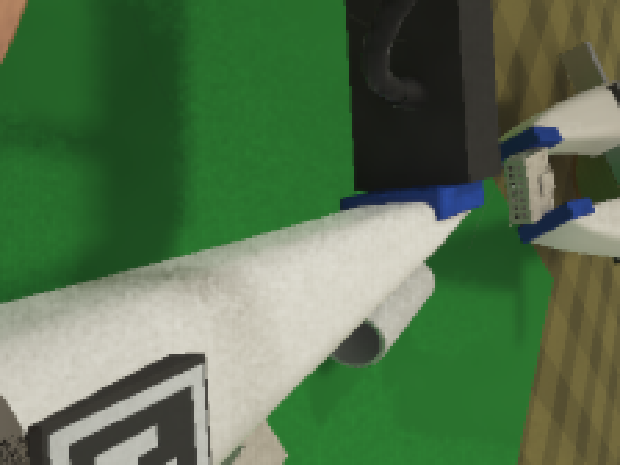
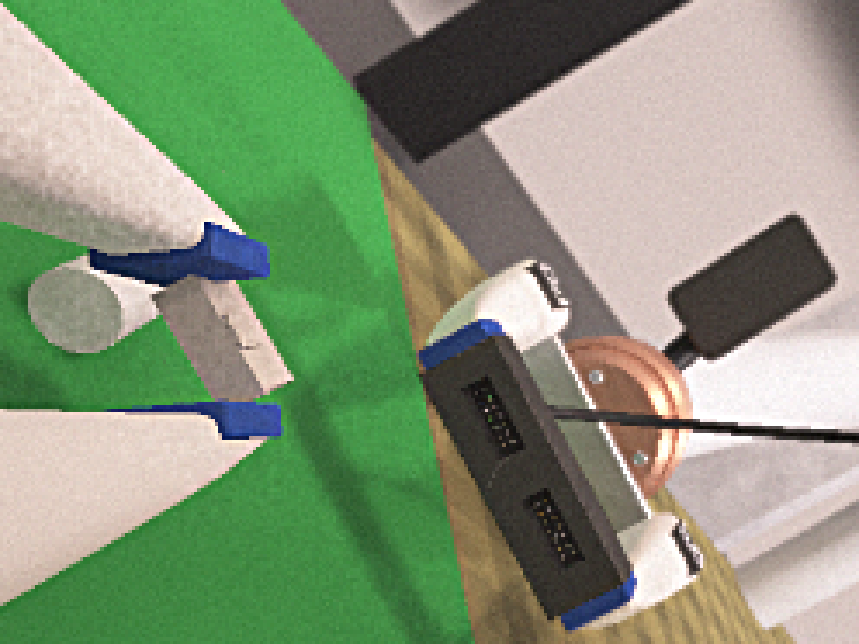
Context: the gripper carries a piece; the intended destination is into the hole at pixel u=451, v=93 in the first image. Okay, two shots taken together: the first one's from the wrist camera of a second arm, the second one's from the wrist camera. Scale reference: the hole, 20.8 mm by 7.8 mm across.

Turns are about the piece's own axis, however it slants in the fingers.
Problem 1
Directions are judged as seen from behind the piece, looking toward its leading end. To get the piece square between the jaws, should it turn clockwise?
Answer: Yes
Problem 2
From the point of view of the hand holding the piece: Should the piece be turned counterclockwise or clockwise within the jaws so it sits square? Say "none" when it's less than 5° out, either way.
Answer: Clockwise
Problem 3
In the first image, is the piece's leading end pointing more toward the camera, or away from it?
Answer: Toward
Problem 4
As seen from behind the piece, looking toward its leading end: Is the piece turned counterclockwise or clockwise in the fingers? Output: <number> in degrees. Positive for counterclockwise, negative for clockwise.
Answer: 23
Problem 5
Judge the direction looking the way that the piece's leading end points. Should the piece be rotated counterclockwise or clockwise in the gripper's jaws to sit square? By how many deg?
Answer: Clockwise, 23°
